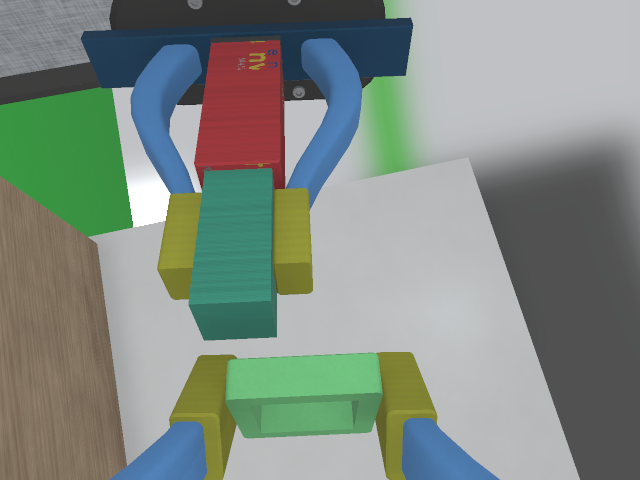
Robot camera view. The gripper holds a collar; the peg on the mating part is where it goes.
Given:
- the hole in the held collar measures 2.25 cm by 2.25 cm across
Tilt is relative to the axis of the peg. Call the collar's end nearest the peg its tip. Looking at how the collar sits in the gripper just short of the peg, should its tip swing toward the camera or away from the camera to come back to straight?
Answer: Its tip should swing 2° away from the camera.
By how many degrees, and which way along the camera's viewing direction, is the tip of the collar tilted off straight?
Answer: 2° toward the camera
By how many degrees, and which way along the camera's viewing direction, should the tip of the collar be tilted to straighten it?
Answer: 2° away from the camera
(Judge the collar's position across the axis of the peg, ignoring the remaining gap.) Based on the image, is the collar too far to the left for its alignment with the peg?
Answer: No
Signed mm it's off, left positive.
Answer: -16 mm
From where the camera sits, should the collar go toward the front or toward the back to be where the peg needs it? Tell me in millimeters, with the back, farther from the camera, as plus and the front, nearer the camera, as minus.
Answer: -7 mm
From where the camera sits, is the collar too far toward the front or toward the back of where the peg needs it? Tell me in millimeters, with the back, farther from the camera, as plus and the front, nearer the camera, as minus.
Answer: +7 mm
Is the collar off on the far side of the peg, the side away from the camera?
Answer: Yes
